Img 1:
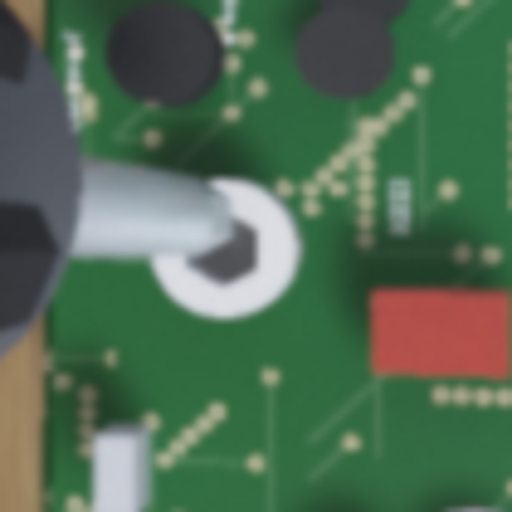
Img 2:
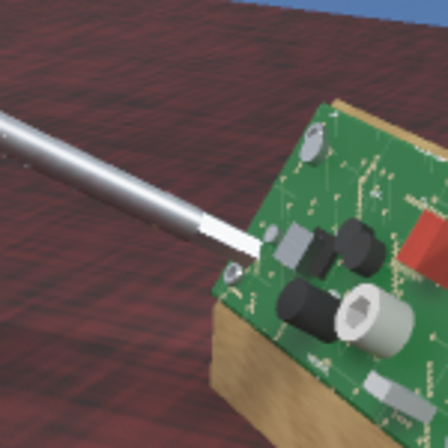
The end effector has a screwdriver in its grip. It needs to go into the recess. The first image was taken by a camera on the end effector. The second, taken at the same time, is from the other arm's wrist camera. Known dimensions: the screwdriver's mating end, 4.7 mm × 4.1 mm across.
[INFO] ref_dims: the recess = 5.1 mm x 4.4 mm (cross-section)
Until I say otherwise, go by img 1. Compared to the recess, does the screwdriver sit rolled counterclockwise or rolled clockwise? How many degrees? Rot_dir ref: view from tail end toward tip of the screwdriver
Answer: 0 degrees
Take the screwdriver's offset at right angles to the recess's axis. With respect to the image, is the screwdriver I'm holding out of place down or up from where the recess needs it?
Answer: up
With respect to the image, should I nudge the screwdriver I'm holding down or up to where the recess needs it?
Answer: down
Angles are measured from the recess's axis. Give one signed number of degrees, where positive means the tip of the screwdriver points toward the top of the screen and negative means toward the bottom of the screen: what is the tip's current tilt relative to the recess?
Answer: -2
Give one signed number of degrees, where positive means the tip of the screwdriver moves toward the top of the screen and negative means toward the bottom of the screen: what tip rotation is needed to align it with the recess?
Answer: 2
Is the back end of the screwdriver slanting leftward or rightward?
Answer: It slants leftward.
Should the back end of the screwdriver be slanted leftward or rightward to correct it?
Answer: It should be slanted rightward.
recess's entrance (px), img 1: (222, 248)
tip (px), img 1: (195, 217)
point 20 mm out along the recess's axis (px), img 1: (192, 259)
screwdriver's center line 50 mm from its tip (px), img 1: (31, 200)
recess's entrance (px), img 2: (357, 312)
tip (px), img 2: (252, 253)
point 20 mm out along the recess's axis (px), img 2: (249, 253)
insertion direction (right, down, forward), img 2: [0.77, 0.37, 0.52]
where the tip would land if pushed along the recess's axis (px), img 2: (349, 306)
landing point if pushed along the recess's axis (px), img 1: (222, 211)
